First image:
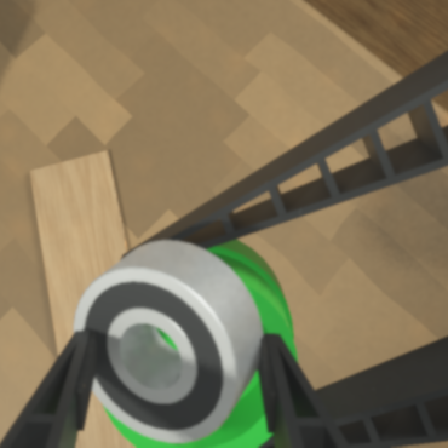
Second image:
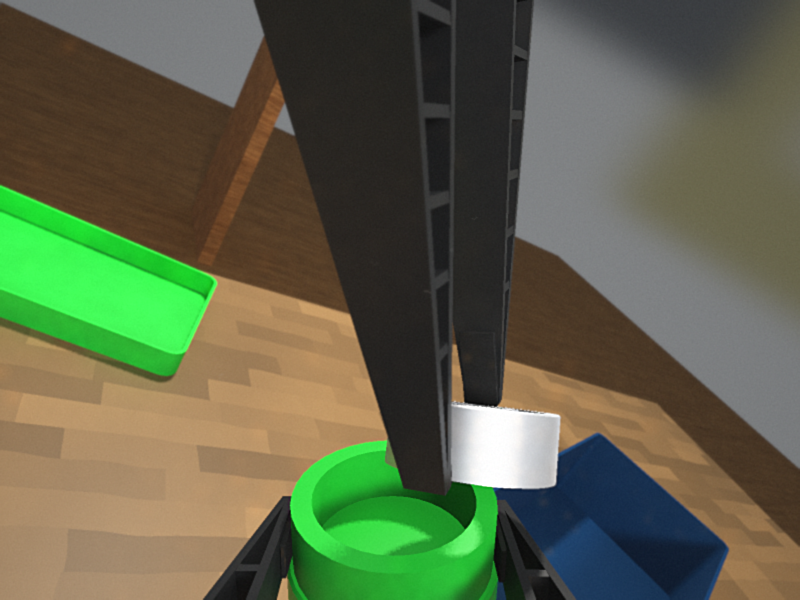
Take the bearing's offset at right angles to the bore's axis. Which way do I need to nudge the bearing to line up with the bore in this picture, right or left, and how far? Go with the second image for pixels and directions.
Left, 17 mm
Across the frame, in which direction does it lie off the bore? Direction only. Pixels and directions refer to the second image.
right
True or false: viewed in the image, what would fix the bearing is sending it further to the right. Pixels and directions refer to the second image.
False
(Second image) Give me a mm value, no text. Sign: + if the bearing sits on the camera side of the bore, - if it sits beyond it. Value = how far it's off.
2
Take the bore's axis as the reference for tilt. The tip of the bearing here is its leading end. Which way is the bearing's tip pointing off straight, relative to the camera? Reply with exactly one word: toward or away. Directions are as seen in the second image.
toward
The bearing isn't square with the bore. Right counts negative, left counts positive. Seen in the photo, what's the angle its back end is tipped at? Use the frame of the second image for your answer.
-3°
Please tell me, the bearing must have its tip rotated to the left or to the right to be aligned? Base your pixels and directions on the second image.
To the right.
